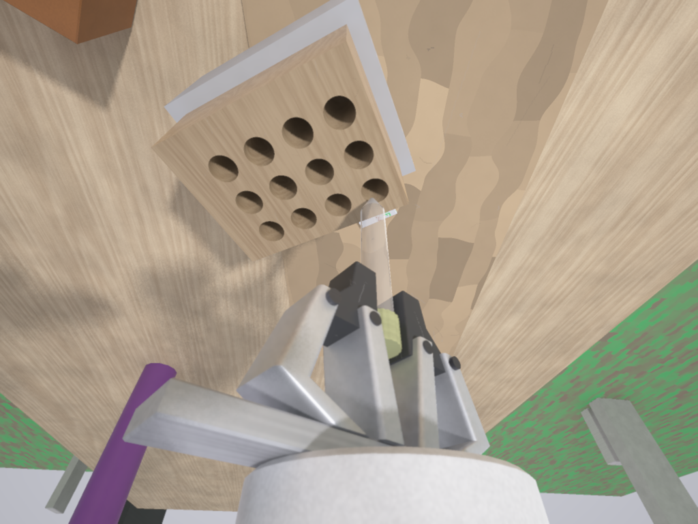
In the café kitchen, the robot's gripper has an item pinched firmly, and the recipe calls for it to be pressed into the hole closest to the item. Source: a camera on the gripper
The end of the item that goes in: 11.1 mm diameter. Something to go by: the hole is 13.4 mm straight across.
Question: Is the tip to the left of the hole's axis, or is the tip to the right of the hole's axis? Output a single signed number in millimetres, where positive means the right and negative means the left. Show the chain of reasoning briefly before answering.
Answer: Tip at (371, 200), hole at (374, 190)
Gap along the axis ≈ 1.9 mm
Pushed straight in, it lands at (371, 198)
Its miss has a component of 4.0 px to the left
Scale that way ≈ 2.06 px/mm
Offset = 4.0 / 2.06 = 1.9 mm
Answer: -1.9
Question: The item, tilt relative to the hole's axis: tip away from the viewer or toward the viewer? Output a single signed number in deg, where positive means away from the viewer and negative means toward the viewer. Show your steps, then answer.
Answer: If it were straight, the item would be seen about 32° from end-on
It's seen about 35° from end-on
Its tail end leans 35 - 32 = 3° away from the viewer, so its tip points toward the viewer
Answer: -3
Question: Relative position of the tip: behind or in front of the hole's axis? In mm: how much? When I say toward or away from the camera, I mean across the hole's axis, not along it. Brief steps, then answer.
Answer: Tip at (371, 200), hole at (374, 190)
Gap along the axis ≈ 1.9 mm
Pushed straight in, it lands at (371, 198)
Its miss has a component of 6.8 px away from the viewer
Scale that way ≈ 1.79 px/mm
Offset = 6.8 / 1.79 = 3.8 mm
Answer: Behind, 3.8 mm
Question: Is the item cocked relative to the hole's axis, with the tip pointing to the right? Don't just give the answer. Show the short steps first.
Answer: Tip at (371, 200)
30 mm back along its center line: (374, 241)
If it were straight, that would be at (375, 238)
The difference has a component of 2.0 px to the left
At about 2.38 px/mm, that's 2.0 / 2.38 = 0.8 mm
Its tail end leans asin(0.8 / 30) = 2° that way, so its tip points to the right
Answer: Yes
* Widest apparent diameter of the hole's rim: 28 px
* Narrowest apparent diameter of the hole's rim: 24 px
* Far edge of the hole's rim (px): (376, 202)
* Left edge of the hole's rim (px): (361, 192)
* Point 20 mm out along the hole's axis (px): (377, 214)
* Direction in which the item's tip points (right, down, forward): [0.02, -0.72, 0.70]
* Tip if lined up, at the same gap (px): (375, 192)
